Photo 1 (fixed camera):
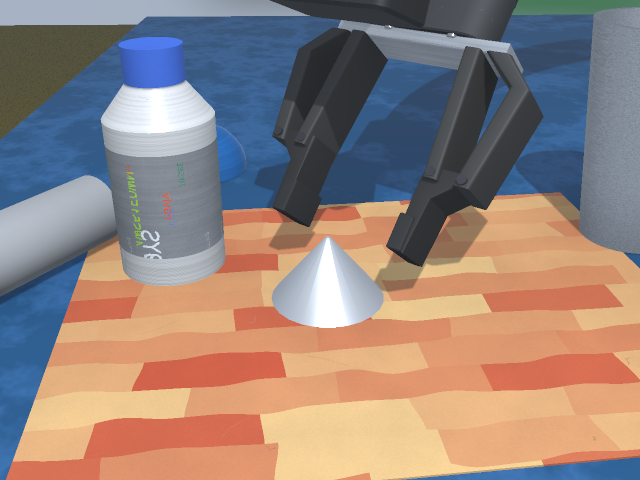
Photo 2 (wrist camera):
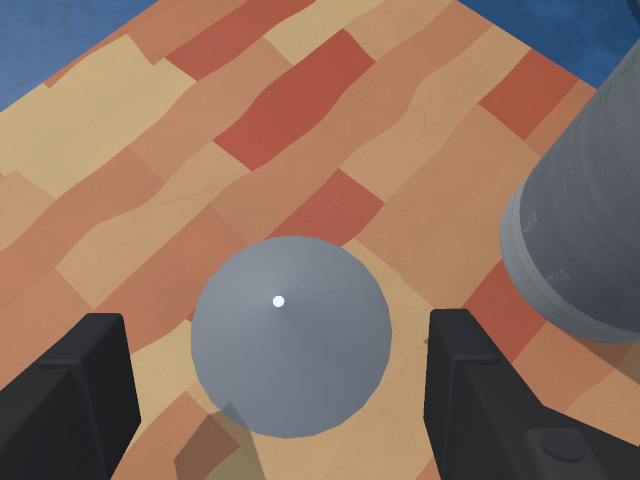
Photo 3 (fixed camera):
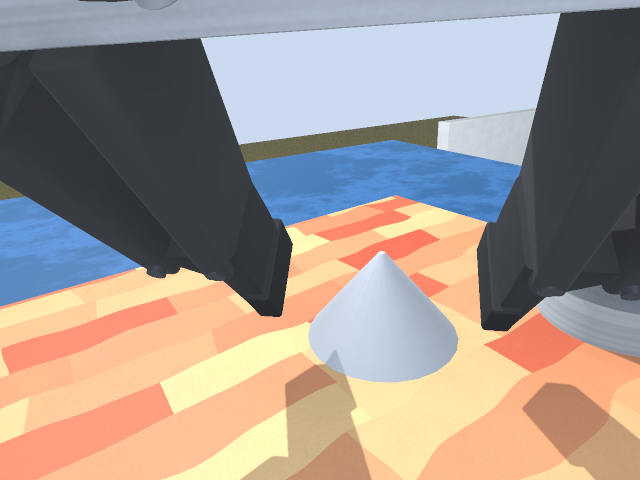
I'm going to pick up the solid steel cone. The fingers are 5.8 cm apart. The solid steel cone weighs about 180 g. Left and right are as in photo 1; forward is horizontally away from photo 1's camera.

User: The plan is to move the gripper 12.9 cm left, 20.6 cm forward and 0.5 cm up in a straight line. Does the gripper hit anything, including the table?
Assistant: Yes
